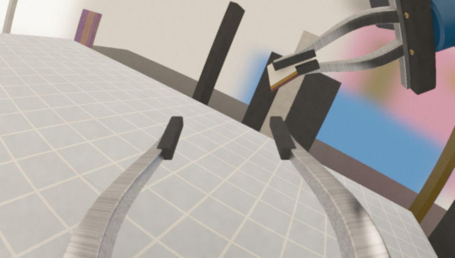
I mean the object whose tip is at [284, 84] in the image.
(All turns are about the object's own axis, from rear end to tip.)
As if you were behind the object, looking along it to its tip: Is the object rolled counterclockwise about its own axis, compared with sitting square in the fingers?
No
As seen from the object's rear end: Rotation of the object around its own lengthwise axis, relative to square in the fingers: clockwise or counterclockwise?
Clockwise
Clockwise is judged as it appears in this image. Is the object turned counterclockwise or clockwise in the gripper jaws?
Counterclockwise
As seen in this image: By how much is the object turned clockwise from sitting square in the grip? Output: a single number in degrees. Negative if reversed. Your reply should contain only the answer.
-13
